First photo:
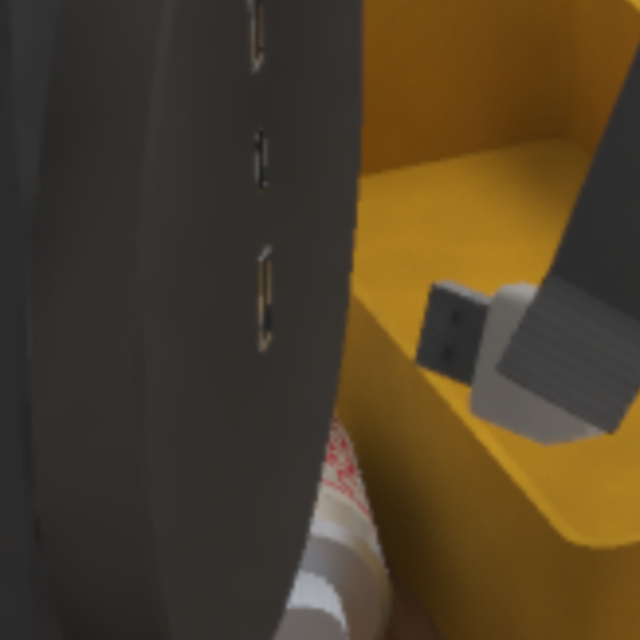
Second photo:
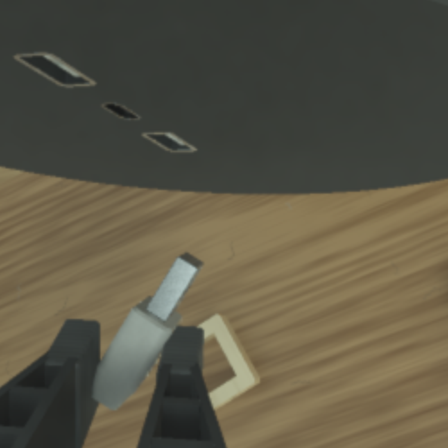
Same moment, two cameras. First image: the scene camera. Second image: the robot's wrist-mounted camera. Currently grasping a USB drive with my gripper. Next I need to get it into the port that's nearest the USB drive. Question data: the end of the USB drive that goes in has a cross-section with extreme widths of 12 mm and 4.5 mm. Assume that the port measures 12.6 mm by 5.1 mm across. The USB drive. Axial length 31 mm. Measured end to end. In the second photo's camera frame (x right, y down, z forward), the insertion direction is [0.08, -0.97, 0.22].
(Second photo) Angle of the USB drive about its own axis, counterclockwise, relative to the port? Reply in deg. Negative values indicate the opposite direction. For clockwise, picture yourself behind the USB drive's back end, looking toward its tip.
-19
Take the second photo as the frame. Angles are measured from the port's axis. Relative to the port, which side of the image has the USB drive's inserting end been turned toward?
Right
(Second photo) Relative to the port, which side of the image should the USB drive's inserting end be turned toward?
Left
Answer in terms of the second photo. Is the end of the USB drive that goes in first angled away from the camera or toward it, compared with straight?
toward
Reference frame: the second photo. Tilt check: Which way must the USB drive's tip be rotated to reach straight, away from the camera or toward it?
The tip must be rotated 14° away from the camera.
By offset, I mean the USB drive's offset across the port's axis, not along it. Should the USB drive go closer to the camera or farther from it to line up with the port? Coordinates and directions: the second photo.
Closer
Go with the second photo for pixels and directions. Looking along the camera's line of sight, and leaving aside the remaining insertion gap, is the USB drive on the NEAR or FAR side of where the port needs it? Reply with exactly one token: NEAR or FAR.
FAR
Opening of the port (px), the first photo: (265, 298)
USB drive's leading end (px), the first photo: (430, 322)
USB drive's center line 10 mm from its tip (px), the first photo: (485, 344)
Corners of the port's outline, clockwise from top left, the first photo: (267, 248), (270, 330), (262, 347), (259, 265)
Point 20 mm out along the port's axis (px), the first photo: (406, 306)
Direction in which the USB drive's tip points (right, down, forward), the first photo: [-0.83, -0.22, 0.52]
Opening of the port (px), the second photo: (170, 142)
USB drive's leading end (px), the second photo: (191, 259)
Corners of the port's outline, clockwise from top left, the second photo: (144, 134), (169, 133), (193, 149), (170, 150)
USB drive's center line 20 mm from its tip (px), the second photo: (138, 346)
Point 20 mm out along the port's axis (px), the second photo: (161, 242)
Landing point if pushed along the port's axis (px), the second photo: (200, 147)
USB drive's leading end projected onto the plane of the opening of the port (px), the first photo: (273, 313)
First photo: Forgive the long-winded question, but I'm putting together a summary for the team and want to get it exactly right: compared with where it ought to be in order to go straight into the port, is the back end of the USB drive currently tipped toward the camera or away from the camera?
Toward
